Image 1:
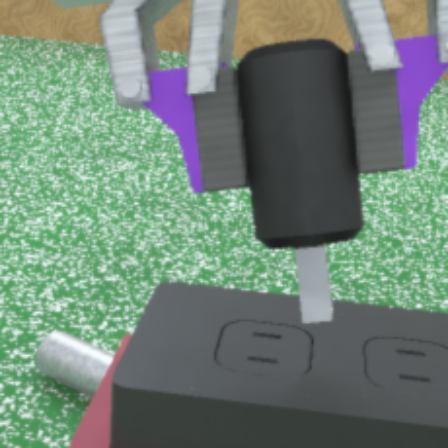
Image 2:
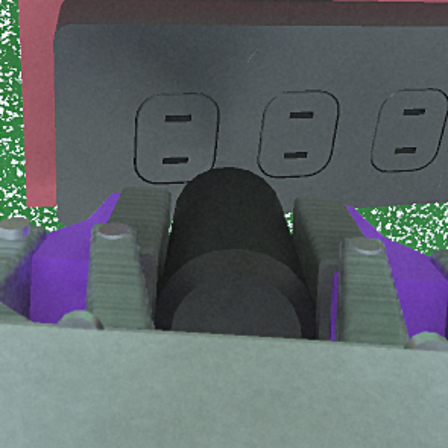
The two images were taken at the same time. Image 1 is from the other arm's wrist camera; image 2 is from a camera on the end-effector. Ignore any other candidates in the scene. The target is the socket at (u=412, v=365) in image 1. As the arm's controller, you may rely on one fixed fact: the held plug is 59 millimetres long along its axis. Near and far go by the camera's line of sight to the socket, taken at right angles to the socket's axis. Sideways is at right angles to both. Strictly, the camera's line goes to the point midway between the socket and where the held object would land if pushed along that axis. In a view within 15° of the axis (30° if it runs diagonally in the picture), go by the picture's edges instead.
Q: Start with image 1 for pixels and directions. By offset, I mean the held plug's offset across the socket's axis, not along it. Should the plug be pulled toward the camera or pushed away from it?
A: pushed

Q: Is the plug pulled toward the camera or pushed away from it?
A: pulled

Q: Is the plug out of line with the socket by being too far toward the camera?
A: Yes

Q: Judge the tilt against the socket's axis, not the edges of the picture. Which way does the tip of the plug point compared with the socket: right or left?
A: Right

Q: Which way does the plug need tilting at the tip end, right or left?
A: Left

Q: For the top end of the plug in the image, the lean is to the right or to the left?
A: left

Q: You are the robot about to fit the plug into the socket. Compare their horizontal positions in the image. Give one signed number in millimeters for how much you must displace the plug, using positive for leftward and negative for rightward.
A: -22.0 mm

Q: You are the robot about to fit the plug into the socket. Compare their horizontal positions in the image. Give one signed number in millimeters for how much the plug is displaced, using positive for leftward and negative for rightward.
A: +22.0 mm

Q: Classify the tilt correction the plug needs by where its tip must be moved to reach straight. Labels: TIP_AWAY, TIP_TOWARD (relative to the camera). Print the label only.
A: TIP_AWAY

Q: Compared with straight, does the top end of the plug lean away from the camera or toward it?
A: away

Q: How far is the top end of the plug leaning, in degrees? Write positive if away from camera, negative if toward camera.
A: +16°
